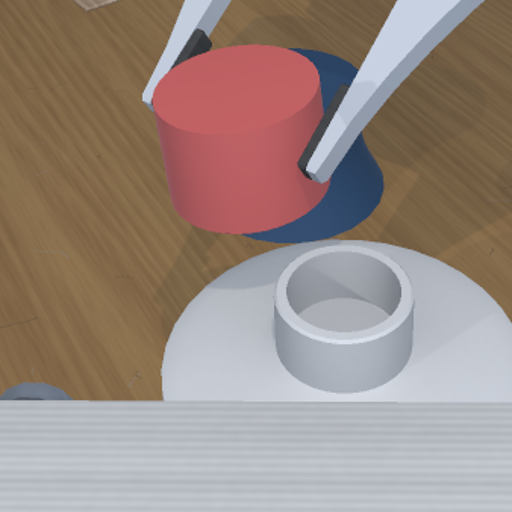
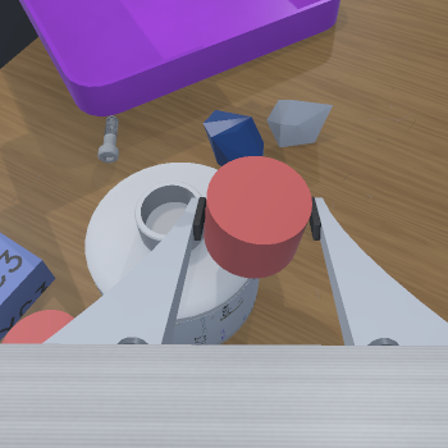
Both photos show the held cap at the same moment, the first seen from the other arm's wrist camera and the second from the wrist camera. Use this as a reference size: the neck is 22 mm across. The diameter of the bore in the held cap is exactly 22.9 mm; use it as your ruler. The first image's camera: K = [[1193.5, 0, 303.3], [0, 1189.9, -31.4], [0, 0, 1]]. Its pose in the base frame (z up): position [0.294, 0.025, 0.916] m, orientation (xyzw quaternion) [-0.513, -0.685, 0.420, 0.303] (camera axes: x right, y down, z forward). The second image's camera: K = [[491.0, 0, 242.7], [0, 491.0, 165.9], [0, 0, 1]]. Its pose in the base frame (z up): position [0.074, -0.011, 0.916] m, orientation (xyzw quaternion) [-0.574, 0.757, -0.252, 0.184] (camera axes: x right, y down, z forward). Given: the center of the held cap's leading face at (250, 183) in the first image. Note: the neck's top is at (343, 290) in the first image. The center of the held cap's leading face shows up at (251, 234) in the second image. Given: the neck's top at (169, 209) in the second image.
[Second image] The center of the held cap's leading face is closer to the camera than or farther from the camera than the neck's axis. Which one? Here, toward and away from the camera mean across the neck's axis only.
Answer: closer
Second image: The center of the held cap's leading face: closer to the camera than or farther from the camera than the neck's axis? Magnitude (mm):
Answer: closer, 14 mm
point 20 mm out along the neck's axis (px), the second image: (161, 171)
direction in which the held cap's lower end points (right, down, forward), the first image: [0.11, 0.89, 0.43]
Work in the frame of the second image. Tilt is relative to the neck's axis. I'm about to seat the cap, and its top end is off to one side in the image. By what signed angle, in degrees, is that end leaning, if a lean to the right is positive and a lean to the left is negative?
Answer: 5°
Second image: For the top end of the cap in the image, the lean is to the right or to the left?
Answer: right
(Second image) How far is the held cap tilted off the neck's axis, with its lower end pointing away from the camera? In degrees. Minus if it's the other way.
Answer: -1
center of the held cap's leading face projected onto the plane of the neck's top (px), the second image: (250, 240)
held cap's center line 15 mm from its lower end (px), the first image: (239, 110)
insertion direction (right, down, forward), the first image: [0.02, 0.89, 0.46]
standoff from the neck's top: 3 mm
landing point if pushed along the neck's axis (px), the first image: (251, 199)
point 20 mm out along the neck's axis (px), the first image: (343, 188)
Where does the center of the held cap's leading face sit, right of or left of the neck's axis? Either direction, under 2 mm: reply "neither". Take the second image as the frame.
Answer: right
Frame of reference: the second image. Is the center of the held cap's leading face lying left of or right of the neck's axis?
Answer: right
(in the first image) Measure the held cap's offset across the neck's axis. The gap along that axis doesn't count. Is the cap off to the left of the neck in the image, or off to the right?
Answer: It's off to the left.
